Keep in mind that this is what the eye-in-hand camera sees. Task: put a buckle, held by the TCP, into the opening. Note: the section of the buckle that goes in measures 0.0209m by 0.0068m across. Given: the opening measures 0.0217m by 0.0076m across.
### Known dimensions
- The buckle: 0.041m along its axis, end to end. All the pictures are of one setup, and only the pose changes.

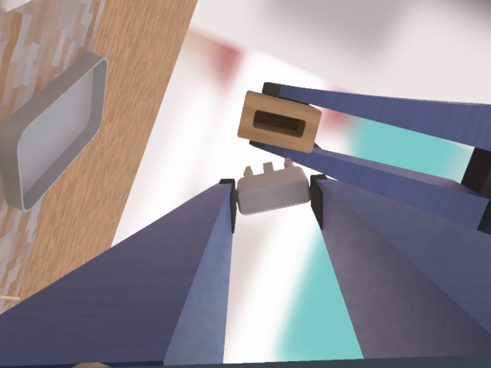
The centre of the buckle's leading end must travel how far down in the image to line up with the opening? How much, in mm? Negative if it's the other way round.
-19.4
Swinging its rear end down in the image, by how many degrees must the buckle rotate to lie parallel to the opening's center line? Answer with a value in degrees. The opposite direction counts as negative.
0
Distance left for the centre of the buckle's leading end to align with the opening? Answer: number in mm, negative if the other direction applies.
-4.0
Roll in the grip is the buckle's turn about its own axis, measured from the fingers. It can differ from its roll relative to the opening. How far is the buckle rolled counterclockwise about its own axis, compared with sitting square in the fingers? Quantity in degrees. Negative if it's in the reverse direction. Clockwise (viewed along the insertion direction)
9
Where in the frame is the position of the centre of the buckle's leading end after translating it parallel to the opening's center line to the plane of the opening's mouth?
(268, 169)
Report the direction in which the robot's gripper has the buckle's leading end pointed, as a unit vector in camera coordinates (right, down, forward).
[0.01, -0.25, 0.97]

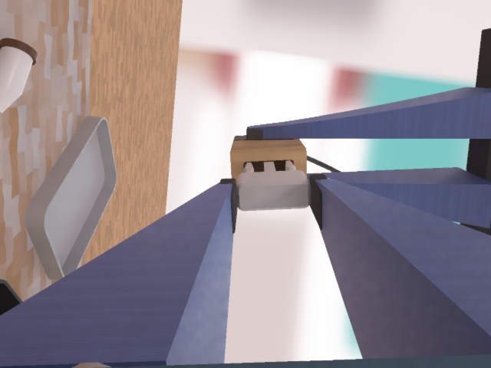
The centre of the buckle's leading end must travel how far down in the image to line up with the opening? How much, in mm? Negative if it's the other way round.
0.0
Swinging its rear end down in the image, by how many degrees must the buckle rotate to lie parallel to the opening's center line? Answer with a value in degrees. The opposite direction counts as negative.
0
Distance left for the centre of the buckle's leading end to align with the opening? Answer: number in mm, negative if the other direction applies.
0.0
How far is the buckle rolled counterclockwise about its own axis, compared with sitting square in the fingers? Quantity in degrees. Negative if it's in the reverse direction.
0
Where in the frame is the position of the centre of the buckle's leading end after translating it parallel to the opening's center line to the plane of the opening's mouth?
(268, 169)
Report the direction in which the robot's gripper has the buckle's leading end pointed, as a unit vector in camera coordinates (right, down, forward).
[0.01, -0.25, 0.97]

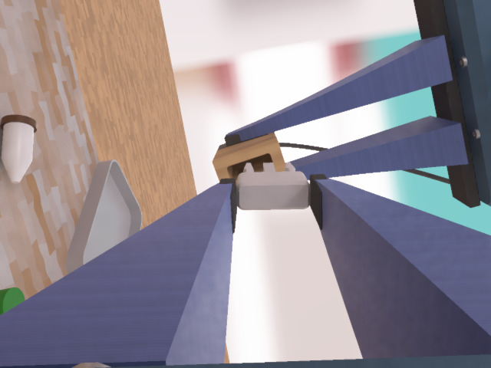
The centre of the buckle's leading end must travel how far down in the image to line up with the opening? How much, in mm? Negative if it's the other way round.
2.6
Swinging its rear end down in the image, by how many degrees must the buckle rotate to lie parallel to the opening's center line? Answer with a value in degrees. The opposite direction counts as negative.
0
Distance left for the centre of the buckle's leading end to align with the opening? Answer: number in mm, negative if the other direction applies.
7.6
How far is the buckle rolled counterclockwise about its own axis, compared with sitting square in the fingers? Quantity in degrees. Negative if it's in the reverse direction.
-2
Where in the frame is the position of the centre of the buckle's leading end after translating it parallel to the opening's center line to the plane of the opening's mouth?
(266, 161)
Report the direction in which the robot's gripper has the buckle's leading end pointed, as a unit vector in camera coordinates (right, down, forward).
[0.01, -0.24, 0.97]

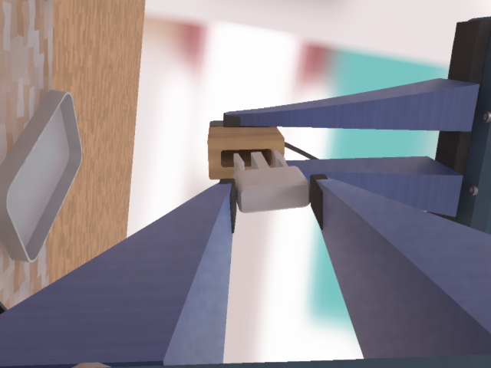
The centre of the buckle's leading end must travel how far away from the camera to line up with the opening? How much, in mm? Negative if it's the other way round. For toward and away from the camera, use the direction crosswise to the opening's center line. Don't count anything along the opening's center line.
-1.4
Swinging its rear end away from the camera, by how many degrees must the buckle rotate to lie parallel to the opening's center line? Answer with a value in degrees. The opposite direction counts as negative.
-5
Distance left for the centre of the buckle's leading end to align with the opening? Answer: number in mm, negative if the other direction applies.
3.7
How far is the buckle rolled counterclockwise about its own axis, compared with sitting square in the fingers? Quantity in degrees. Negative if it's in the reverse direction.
-1
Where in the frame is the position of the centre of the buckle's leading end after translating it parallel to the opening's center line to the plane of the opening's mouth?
(255, 158)
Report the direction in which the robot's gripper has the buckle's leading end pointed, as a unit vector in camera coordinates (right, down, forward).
[-0.13, -0.37, 0.92]

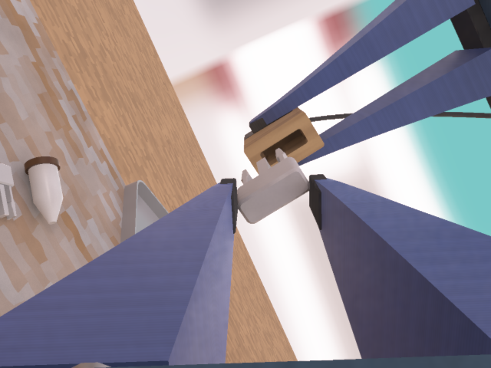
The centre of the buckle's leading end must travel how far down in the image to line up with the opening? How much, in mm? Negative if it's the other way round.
-5.8
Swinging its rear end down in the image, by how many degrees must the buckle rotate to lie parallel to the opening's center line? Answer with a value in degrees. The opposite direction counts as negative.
-2
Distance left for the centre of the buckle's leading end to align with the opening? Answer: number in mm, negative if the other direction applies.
-9.1
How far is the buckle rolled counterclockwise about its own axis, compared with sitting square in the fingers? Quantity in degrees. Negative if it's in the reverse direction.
30
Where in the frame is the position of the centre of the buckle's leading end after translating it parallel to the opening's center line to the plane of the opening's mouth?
(263, 160)
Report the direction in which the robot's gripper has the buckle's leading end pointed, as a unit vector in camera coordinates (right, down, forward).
[-0.03, -0.29, 0.96]

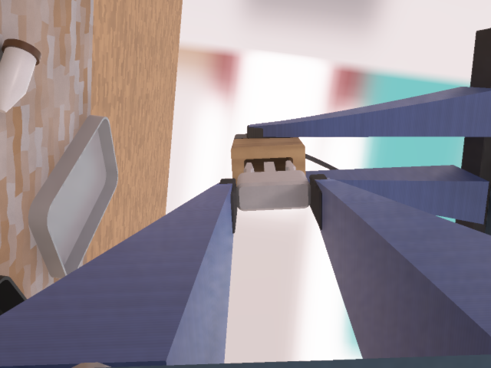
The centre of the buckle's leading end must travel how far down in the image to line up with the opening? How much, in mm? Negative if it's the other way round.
0.0
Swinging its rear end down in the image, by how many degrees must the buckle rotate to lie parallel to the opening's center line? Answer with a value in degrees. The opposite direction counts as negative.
0
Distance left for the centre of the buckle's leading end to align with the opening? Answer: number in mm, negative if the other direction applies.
-0.1
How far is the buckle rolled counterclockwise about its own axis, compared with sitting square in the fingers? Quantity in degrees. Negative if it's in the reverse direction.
0
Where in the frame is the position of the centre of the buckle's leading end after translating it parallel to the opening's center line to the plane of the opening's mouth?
(268, 166)
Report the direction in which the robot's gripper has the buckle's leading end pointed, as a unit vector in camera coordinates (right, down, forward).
[0.02, -0.25, 0.97]

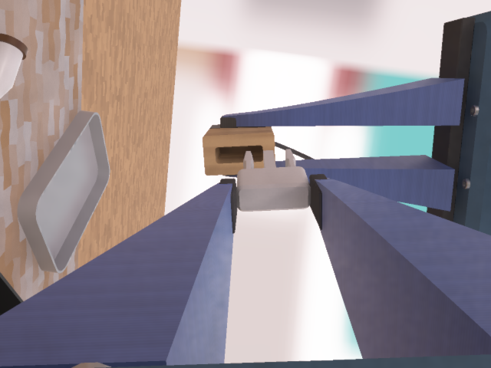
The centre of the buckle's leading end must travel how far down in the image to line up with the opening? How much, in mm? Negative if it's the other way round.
1.0
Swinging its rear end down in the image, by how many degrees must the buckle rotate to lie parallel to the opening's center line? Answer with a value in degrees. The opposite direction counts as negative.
-8
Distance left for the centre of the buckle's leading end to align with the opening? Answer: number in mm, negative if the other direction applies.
12.8
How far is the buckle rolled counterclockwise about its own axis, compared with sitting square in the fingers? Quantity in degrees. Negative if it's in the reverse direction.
0
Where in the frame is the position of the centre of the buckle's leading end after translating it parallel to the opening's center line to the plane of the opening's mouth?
(267, 152)
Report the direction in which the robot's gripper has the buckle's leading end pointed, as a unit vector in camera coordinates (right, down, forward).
[0.01, -0.39, 0.92]

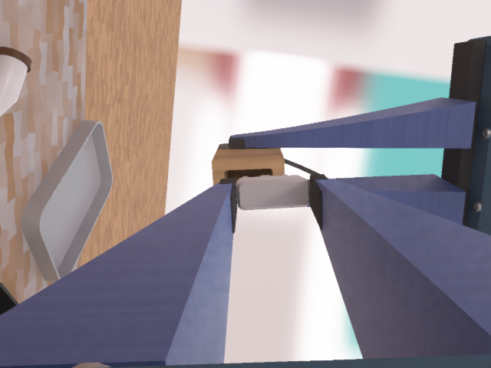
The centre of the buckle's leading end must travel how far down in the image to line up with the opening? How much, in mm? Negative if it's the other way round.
-0.3
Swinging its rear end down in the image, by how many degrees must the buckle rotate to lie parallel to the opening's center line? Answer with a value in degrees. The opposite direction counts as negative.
9
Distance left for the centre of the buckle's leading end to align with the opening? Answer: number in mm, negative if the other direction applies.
7.0
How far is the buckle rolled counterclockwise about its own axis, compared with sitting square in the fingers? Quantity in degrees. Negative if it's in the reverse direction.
0
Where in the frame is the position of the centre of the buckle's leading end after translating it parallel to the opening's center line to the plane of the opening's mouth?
(264, 178)
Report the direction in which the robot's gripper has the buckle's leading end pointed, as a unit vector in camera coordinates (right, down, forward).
[-0.03, -0.10, 1.00]
